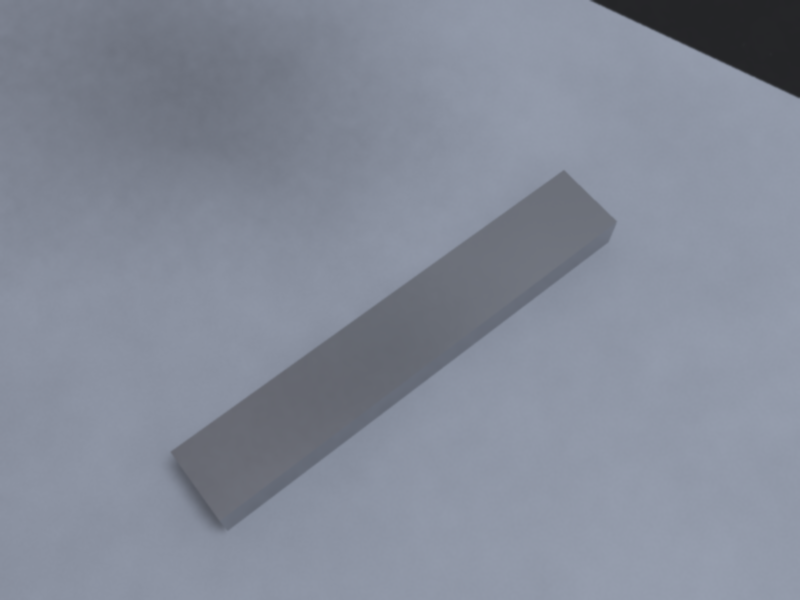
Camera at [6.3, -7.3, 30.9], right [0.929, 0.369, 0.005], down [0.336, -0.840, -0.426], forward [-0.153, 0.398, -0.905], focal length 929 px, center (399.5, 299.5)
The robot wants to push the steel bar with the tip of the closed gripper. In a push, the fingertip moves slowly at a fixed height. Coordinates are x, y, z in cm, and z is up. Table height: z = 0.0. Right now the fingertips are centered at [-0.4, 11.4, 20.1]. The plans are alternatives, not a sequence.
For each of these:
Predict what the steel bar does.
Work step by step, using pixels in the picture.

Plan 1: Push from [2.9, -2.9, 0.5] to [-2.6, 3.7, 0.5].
Center of mass: [406, 338]
Path: [347, 550] to [279, 320]
Looking along the push, its line passes 4.1 cm left of the center of mass.
Pushing on the left turns it clockwise.
Answer: It slides, and turns clockwise by about 35° (seen from above).

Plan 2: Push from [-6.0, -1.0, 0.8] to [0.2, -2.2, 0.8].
Center of mass: [406, 338]
Path: [128, 398] to [278, 498]
Looking along the push, its line passes 7.0 cm right of the center of mass.
Pushing on the right turns it counterclockwise.
Answer: It slides, and turns counterclockwise by about 20° (seen from above).

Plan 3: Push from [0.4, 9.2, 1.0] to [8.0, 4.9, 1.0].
Center of mass: [406, 338]
Path: [413, 216] to [574, 388]
Looking along the push, its line passes 3.2 cm left of the center of mass.
Pushing on the left turns it clockwise.
Answer: It slides, and turns clockwise by about 40° (seen from above).

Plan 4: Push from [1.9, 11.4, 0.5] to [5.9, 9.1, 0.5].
Center of mass: [406, 338]
Path: [470, 189] to [550, 272]
Looking along the push, its line passes 5.8 cm left of the center of mass.
Pushing on the left turns it clockwise.
Answer: It slides, and turns clockwise by about 20° (seen from above).

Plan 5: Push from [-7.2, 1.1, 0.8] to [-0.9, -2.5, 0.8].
Center of mass: [406, 338]
Path: [126, 335] to [243, 495]
Looking along the push, its line passes 7.6 cm right of the center of mass.
Pushing on the right turns it counterclockwise.
Answer: It slides, and turns counterclockwise by about 15° (seen from above).

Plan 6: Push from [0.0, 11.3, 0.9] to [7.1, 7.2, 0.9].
Center of mass: [406, 338]
Path: [421, 169] to [568, 323]
Looking along the push, its line passes 4.8 cm left of the center of mass.
Pushing on the left turns it clockwise.
Answer: It slides, and turns clockwise by about 30° (seen from above).
